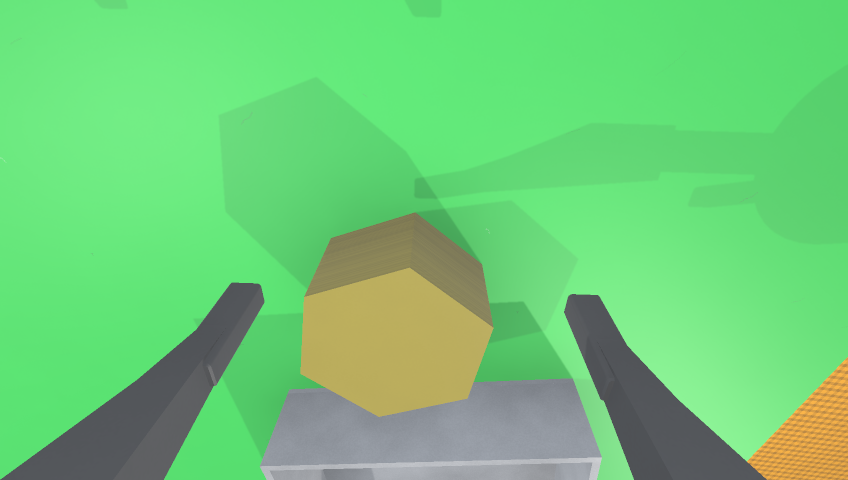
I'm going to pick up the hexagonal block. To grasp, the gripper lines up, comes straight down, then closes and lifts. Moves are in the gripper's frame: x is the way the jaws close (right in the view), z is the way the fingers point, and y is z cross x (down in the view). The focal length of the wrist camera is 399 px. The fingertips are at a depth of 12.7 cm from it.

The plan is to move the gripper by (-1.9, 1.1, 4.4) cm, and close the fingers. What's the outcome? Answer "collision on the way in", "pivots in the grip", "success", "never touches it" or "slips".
slips
